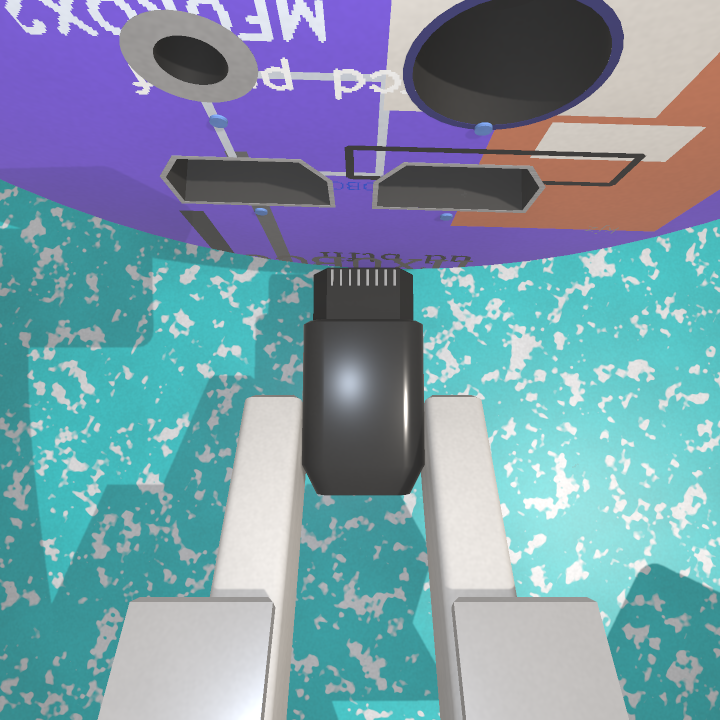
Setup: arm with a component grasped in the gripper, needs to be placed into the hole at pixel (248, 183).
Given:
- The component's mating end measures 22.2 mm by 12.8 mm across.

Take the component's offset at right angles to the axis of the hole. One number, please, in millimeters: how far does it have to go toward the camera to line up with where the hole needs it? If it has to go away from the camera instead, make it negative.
+41 mm
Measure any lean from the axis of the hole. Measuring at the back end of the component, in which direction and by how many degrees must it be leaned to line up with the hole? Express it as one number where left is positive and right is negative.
+1.6°
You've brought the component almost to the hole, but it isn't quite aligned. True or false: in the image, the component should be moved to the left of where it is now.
True
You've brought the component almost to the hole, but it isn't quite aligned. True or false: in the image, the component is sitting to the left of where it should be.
False
